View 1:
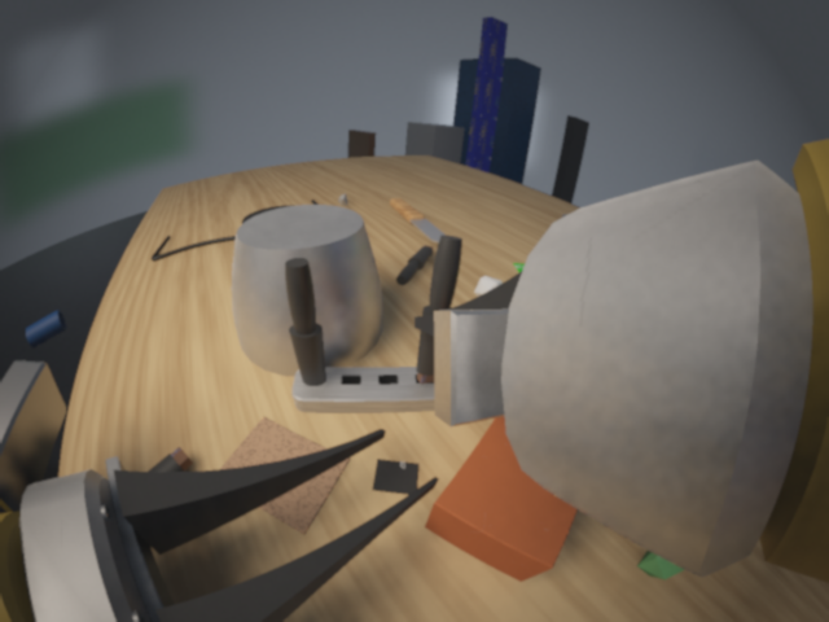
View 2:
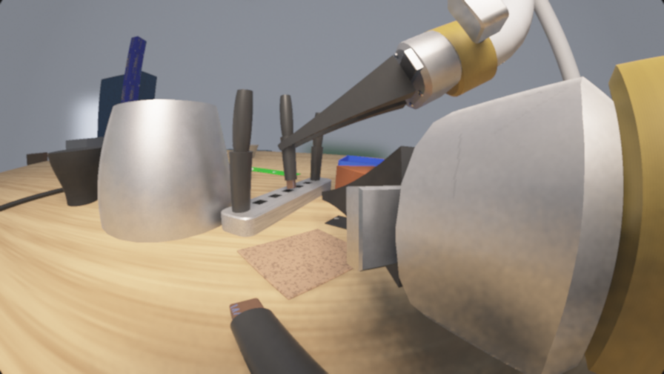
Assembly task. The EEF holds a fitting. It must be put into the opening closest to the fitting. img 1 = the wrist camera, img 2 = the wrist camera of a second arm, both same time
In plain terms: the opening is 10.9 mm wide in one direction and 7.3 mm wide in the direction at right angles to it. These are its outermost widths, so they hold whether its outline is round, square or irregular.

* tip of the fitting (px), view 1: (426, 379)
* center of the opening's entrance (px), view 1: (425, 378)
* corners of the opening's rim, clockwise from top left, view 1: (414, 374), (433, 373), (435, 383), (416, 383)
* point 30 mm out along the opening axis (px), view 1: (431, 337)
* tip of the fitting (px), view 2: (291, 188)
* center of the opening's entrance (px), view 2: (287, 190)
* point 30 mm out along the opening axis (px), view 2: (289, 154)
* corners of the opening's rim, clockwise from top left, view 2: (280, 191), (287, 188), (294, 190), (288, 192)
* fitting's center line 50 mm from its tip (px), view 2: (287, 127)
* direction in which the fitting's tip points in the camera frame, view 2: [0.08, 0.99, 0.08]
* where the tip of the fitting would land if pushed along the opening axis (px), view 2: (291, 191)
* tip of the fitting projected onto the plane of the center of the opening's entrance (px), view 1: (426, 383)
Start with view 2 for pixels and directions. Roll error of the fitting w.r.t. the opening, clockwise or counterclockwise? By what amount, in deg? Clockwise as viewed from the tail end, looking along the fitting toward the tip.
counterclockwise, 15 degrees
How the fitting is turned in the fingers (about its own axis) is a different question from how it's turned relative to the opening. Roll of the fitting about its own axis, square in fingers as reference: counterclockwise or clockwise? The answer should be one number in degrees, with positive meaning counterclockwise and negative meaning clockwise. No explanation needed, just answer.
4
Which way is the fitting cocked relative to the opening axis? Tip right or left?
right
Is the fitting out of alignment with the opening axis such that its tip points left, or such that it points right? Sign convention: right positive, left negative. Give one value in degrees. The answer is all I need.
7
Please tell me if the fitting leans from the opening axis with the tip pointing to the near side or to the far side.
near side
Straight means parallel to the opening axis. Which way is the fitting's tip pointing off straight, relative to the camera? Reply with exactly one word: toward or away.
toward
